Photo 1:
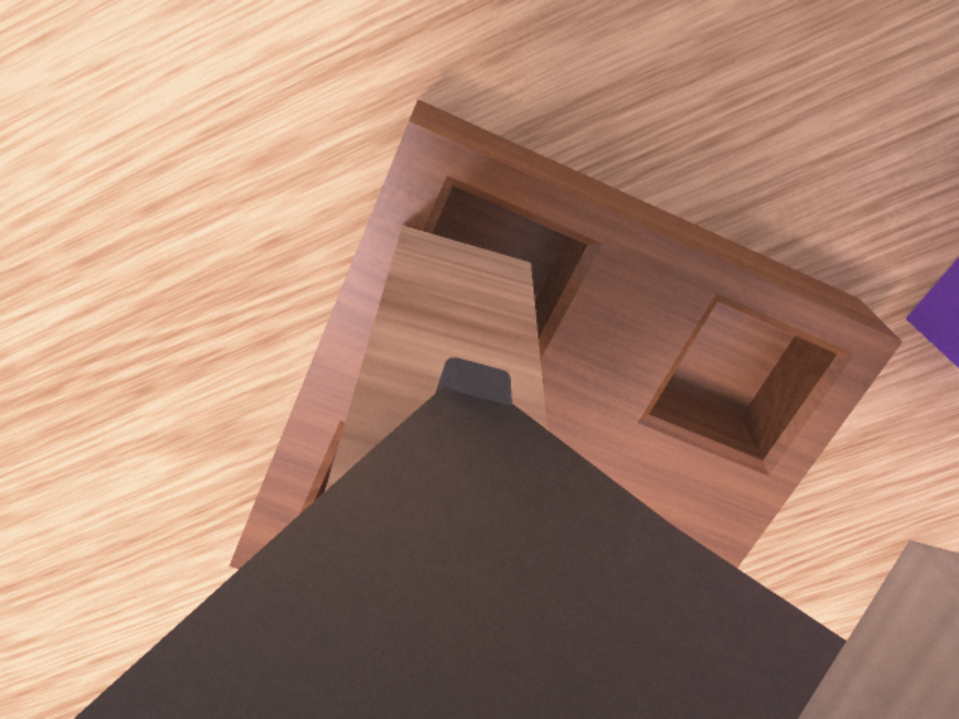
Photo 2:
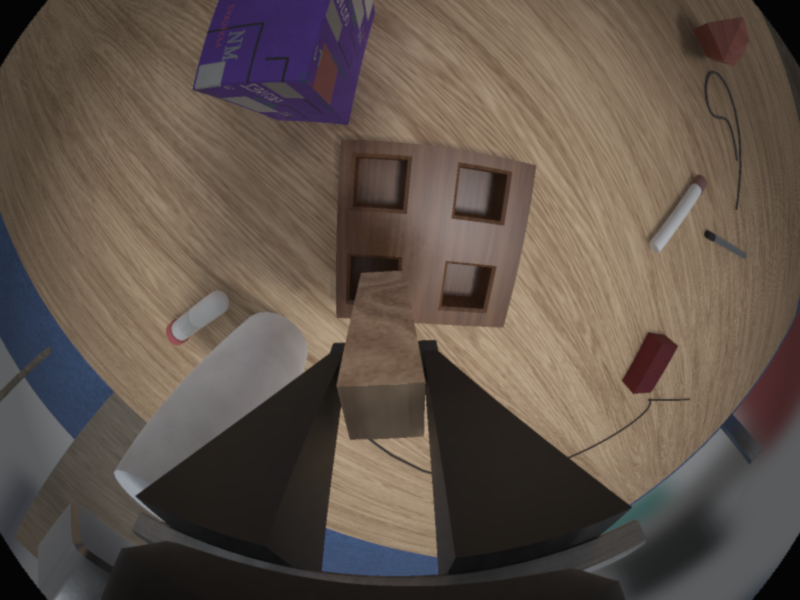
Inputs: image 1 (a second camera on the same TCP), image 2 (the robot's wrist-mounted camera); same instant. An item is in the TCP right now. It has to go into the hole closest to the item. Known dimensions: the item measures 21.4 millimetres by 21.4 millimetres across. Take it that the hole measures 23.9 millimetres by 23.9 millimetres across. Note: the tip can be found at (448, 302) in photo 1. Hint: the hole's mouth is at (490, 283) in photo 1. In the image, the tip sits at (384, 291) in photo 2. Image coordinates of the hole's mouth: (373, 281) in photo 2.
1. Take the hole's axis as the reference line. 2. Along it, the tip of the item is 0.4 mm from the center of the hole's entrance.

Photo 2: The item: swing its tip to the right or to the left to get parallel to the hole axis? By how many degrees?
1° right
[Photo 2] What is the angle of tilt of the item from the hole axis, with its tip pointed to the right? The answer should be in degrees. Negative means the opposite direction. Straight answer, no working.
-1
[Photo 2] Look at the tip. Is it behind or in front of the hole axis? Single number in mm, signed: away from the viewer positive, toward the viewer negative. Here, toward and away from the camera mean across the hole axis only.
+4.7
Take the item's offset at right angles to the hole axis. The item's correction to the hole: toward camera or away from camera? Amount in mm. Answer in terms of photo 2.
Toward camera, 4.7 mm.
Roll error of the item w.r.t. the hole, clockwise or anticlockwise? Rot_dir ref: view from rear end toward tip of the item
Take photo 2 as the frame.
anticlockwise
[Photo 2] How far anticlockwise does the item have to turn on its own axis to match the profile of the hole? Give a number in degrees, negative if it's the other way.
-7
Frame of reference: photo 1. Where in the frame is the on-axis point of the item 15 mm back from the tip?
(443, 343)
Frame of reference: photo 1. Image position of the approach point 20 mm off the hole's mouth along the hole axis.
(491, 334)
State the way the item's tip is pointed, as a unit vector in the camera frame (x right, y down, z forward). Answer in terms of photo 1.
[0.01, -0.45, 0.89]
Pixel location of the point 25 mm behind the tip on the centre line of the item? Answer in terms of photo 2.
(383, 314)
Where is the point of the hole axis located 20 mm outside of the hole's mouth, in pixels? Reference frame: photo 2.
(370, 297)
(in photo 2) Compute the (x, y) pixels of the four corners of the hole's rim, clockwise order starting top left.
(350, 257), (399, 260), (395, 304), (349, 301)
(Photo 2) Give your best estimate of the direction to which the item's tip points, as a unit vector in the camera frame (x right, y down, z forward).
[-0.05, -0.42, 0.91]
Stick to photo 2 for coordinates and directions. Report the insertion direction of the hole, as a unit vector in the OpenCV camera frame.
[-0.02, -0.42, 0.91]
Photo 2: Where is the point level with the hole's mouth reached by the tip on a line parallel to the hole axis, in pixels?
(384, 291)
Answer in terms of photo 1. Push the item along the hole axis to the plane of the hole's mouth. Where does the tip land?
(448, 301)
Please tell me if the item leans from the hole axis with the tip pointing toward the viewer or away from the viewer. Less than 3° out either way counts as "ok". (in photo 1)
ok
